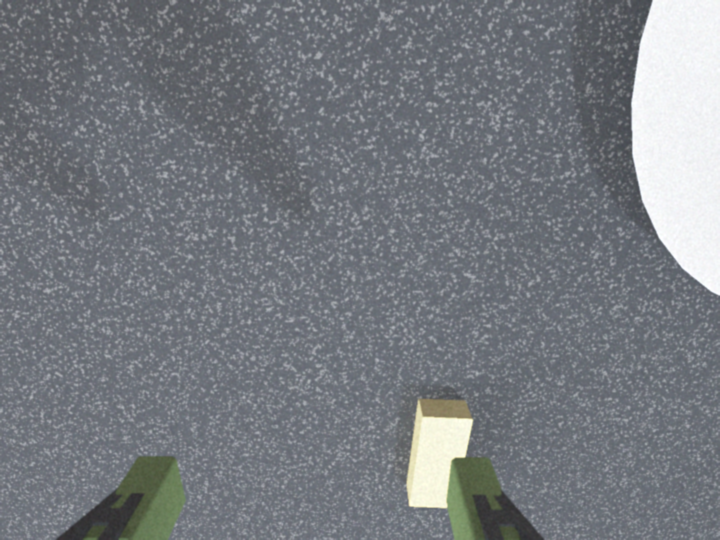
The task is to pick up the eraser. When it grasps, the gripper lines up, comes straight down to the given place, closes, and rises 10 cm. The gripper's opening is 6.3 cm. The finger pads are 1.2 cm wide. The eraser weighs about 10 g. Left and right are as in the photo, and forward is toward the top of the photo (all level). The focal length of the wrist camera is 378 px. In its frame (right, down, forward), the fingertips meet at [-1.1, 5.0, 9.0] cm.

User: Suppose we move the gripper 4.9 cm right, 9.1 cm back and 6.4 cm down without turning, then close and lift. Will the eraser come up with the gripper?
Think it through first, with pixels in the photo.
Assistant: Open fingertips: [373, 500] and [504, 501]
Their height above the table: 0.6 cm
Way in: clear.
The fingers overlap it by 0.5 cm from their tips.
Width at the pads: 2.0 cm
Once gripped, the pads press on it head-on.
Weight: about 10 g
Center of mass: [436, 454], 2.5 cm horizontally from the middle of where it's gripped
The pads can hold that.
Answer: Yes
